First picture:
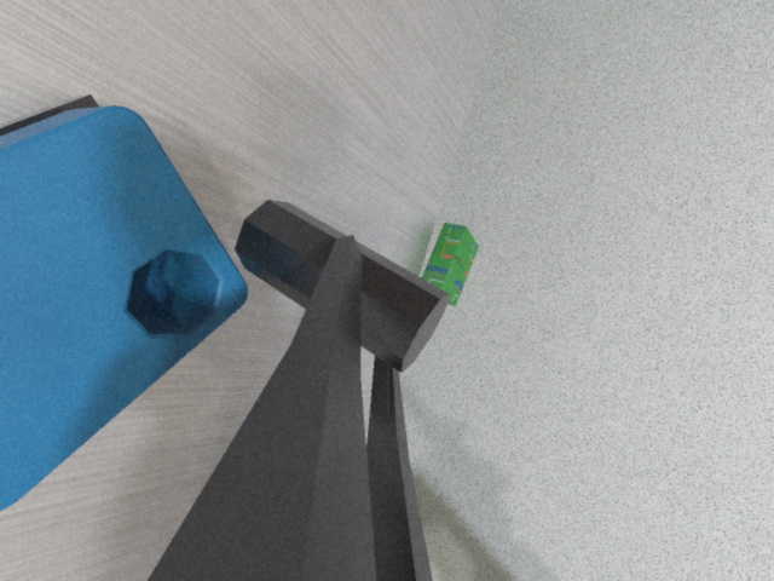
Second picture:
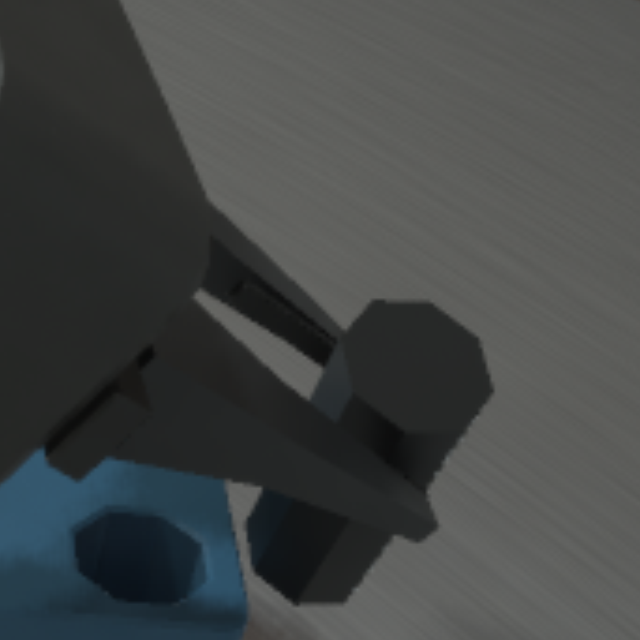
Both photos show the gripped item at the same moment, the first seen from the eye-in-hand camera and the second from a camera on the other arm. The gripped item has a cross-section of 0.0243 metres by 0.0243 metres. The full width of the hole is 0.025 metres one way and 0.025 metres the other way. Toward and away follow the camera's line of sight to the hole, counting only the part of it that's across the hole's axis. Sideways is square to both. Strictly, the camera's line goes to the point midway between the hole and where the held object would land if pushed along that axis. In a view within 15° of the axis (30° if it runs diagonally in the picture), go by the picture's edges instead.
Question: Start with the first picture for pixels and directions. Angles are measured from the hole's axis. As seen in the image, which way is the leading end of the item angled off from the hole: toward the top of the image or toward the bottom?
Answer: top

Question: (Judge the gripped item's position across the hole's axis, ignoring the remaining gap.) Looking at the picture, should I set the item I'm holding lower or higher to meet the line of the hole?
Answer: lower

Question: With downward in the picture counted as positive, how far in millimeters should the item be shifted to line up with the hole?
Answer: +26 mm

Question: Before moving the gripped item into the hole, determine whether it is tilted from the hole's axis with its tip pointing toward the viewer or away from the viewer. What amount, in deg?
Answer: 17 deg toward

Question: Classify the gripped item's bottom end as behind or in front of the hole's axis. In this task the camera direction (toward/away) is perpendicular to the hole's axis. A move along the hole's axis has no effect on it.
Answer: behind

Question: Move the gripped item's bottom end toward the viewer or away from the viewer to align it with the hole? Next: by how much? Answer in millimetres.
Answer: 18 mm toward

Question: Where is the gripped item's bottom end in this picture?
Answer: [266, 235]

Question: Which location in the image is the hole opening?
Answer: [178, 294]

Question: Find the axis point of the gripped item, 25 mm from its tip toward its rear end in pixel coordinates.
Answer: [324, 270]

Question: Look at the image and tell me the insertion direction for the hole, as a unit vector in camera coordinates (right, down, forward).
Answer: [-0.80, -0.23, 0.56]

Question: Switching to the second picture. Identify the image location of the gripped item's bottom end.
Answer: [309, 545]

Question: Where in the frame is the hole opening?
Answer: [141, 553]

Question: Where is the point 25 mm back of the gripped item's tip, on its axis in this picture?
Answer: [348, 481]

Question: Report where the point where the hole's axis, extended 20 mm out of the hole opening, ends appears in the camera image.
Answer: [161, 470]

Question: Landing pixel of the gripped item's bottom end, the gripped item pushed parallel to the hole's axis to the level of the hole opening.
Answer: [303, 564]

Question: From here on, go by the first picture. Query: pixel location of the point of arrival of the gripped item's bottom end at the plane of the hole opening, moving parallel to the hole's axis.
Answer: [257, 232]
